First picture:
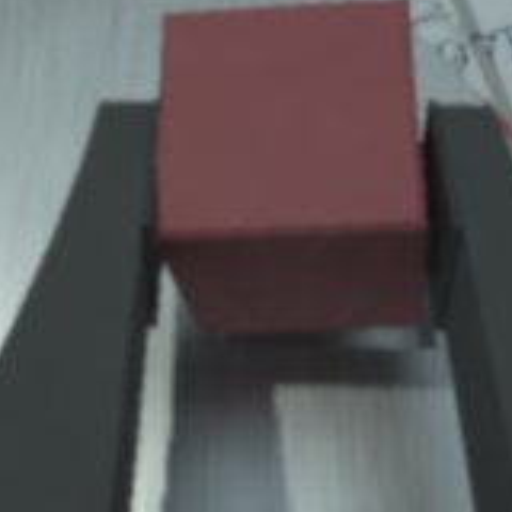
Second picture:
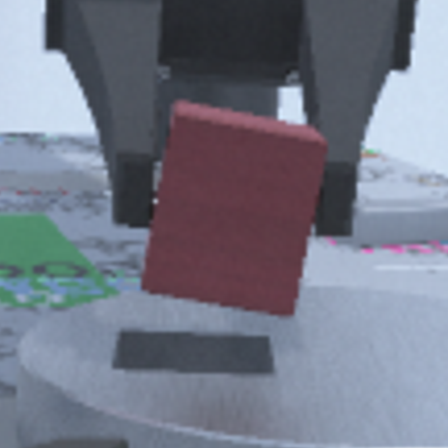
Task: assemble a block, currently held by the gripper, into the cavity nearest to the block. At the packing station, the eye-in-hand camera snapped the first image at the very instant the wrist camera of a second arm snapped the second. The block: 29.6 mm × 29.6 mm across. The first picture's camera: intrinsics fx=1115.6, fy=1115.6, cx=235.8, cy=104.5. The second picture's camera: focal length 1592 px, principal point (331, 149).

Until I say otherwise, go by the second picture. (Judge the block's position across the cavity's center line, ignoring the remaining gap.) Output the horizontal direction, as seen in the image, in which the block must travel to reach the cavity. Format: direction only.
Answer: left

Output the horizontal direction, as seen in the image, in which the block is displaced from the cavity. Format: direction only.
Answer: right

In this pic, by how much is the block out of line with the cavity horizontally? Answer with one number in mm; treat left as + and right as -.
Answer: -3.4 mm

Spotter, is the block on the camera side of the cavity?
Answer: No

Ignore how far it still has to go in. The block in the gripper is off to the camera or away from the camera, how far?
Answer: Away from the camera, 2.7 mm.

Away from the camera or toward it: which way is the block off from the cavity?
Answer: away

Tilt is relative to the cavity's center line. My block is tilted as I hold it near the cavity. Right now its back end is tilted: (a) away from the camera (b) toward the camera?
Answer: a

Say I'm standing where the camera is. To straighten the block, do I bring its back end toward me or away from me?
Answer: Toward

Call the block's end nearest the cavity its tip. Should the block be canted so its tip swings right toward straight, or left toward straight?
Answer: Right

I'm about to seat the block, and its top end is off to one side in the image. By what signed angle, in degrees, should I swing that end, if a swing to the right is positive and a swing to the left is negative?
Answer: -8°
